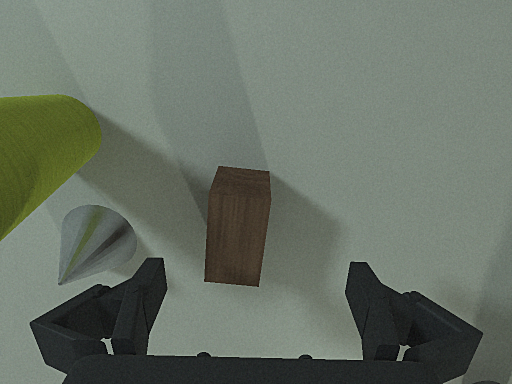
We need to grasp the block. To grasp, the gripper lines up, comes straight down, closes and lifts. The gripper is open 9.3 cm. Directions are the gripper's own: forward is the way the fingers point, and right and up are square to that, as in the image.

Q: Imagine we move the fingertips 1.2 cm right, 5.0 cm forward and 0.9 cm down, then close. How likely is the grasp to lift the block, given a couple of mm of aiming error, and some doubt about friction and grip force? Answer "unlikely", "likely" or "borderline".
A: likely
